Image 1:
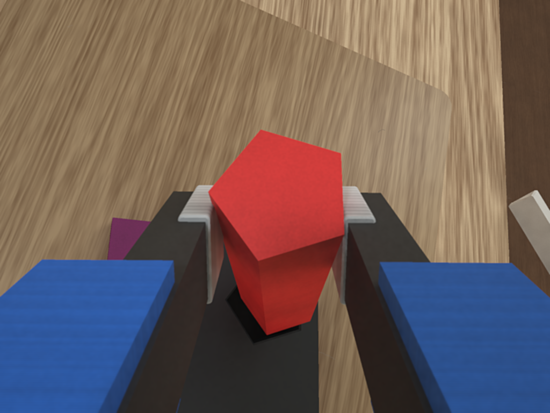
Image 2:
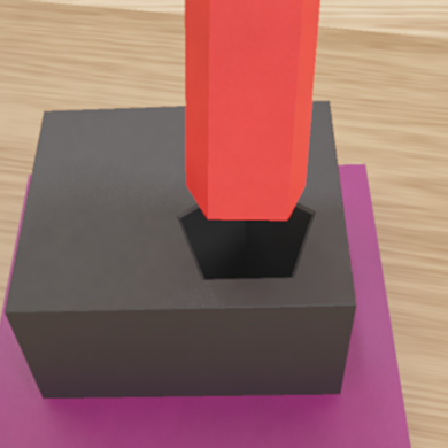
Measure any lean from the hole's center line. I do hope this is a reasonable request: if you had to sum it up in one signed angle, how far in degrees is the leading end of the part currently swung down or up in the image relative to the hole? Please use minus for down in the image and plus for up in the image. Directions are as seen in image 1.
-10°
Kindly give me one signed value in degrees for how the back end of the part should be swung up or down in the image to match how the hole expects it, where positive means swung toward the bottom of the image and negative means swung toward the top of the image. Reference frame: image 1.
+10°
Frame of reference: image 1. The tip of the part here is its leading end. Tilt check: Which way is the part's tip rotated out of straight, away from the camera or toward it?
The tip is rotated 17° away from the camera.
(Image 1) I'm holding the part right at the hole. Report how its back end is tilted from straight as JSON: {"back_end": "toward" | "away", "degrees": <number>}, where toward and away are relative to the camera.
{"back_end": "toward", "degrees": 17}
